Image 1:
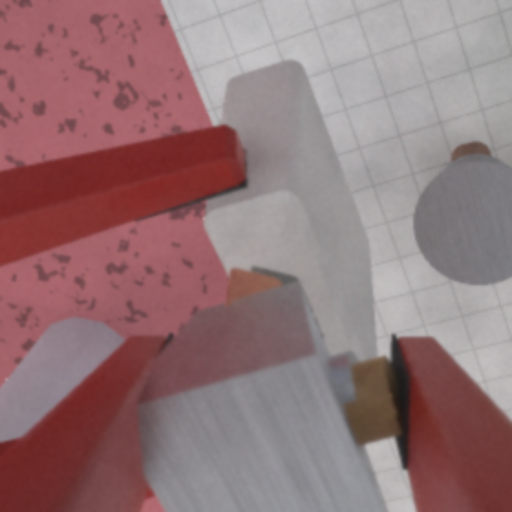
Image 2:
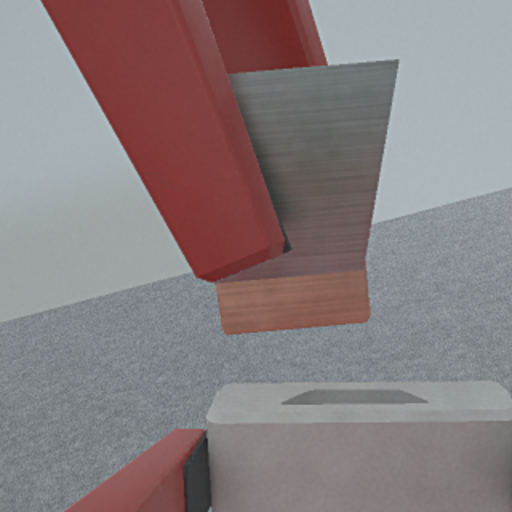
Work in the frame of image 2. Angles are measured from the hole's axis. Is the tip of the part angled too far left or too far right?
Too far right
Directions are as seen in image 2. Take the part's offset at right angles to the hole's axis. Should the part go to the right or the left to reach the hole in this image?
The right
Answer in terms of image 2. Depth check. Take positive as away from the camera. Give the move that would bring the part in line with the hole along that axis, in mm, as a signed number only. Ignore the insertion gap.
-1.0
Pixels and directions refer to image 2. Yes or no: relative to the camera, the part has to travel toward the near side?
Yes
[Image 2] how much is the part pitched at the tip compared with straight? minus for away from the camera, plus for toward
+2.1°
